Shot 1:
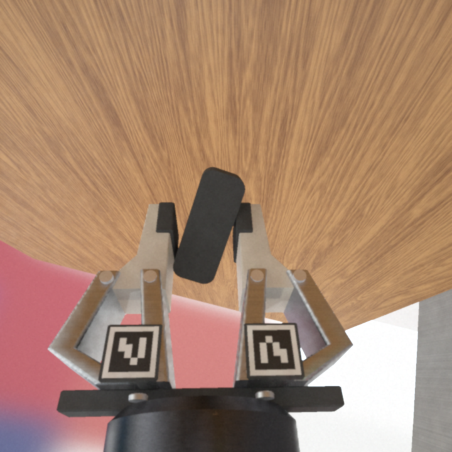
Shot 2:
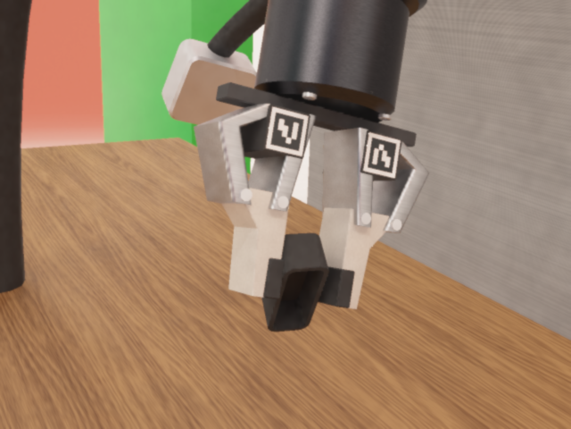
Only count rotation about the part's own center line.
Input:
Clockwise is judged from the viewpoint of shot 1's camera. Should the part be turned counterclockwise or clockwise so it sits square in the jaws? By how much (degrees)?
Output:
Counterclockwise, 18°
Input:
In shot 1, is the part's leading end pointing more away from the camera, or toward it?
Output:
Away
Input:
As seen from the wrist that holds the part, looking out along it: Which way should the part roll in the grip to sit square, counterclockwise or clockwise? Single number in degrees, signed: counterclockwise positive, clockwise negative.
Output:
18
